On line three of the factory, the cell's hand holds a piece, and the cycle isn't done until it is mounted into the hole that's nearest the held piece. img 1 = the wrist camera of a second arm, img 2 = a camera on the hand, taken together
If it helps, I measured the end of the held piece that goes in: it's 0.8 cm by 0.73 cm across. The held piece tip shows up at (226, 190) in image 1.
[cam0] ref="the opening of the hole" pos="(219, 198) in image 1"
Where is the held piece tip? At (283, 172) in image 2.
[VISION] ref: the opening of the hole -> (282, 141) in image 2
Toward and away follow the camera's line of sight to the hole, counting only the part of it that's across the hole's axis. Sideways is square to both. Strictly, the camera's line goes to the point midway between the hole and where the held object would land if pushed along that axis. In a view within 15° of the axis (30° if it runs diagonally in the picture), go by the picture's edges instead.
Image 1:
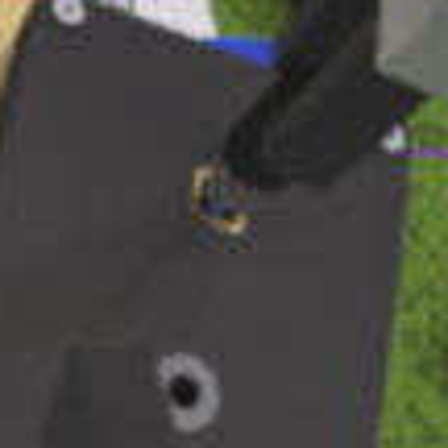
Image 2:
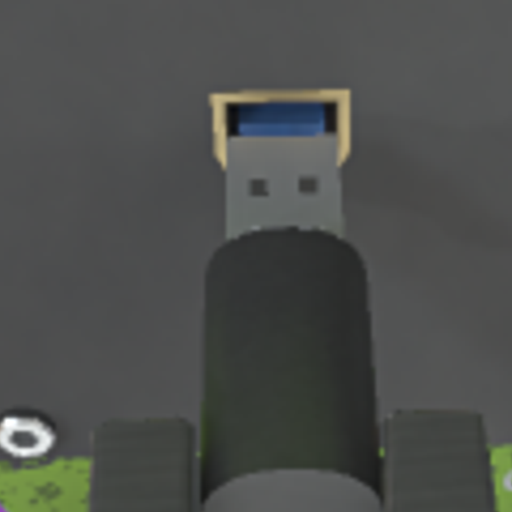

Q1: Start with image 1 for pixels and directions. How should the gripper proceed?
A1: It's lined up and straight, so push it straight in.
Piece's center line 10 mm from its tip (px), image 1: (251, 164)
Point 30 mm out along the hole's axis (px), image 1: (297, 119)
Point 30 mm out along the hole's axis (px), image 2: (291, 453)
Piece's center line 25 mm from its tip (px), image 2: (290, 433)
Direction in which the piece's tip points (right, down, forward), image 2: [-0.03, -0.79, 0.62]
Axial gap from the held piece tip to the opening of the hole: 3.3 mm
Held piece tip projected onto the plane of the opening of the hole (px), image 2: (282, 143)
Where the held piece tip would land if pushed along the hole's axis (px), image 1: (219, 197)
